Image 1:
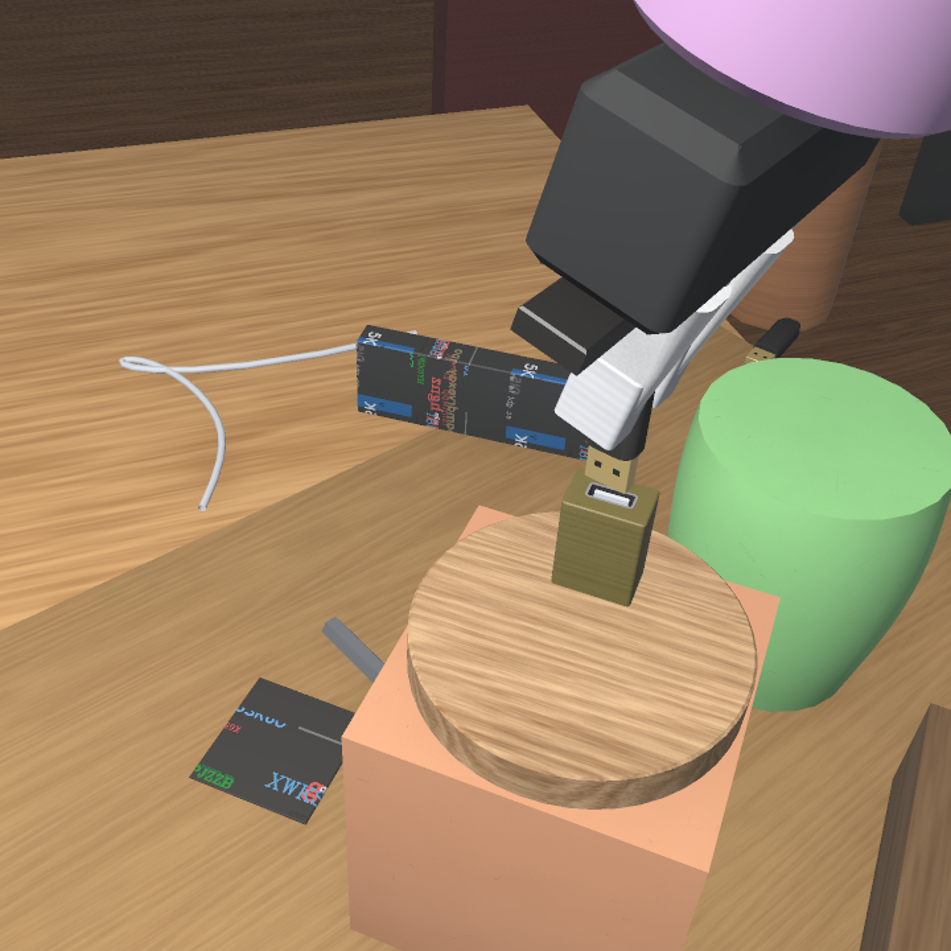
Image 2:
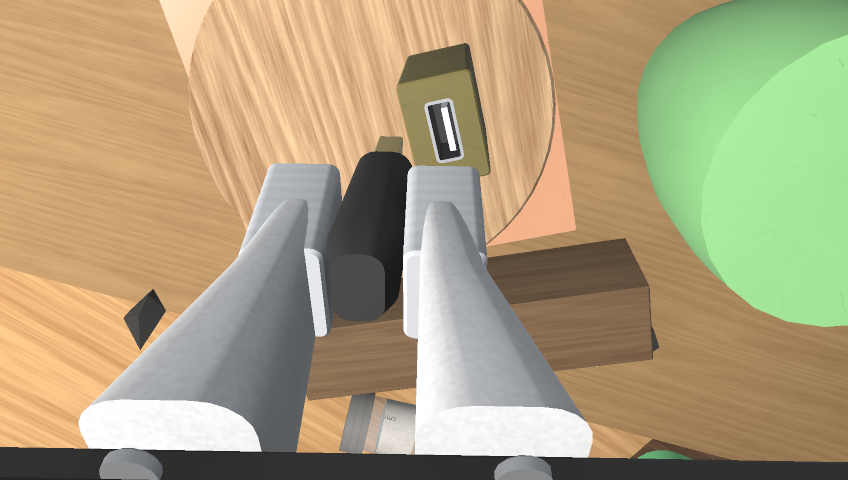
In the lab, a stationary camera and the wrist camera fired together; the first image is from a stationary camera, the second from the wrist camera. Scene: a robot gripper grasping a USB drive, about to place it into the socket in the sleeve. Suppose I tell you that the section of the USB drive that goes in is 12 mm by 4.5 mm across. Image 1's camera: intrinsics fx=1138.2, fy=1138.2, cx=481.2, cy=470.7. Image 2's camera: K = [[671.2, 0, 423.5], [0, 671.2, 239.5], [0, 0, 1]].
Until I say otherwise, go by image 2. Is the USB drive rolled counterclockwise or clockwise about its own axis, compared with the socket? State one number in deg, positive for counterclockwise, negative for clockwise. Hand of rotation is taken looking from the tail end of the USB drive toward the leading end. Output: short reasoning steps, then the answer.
Across its leading end, its midline runs from [379, 165] to [402, 166]
Matched to the socket, that would run from [380, 168] to [402, 163]
So it's rolled about 14° clockwise
Final answer: -14

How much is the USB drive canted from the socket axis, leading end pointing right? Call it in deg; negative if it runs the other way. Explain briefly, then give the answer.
Leading end at [391, 165]
30 mm back along its center line: [373, 230]
If it were straight, that would be at [373, 230]
The difference has a component of 0.2 px right
At about 6.46 px/mm, that's 0.2 / 6.46 = 0.0 mm
Its tail end leans asin(0.0 / 30) = 0° that way
Final answer: 0

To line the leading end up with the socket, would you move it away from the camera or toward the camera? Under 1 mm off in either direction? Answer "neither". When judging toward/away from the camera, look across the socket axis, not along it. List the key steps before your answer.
Image 2: leading end at [391, 165], socket at [444, 131]
Image 1: leading end at [608, 480], socket at [611, 495]
Let g be the gap along the axis, d the offset away from image 2's camera, and s the offset to the right in image 2
s ≈ -9.4 mm
In image 2 it looks 7.3 mm out along the axis: 0.29 g + 0.95 d + 0.11 s = 7.3
In image 1 it looks 3.6 mm out along the axis: 0.75 g - 0.36 d + 0.56 s = 3.6
Solving: g = 14.0 mm, d = 4.5 mm
Final answer: Toward
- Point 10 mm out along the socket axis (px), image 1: [616, 467]
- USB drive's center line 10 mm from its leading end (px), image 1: [613, 450]
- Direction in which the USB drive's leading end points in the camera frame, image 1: [-0.05, 0.76, 0.65]
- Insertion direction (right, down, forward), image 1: [-0.05, 0.75, 0.66]
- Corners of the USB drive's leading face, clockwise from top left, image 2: [379, 135], [402, 136], [402, 194], [380, 194]
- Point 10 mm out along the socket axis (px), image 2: [443, 146]
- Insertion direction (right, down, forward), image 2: [0.05, -0.44, 0.90]
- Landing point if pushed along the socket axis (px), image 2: [397, 143]
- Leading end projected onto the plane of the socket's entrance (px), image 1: [602, 520]
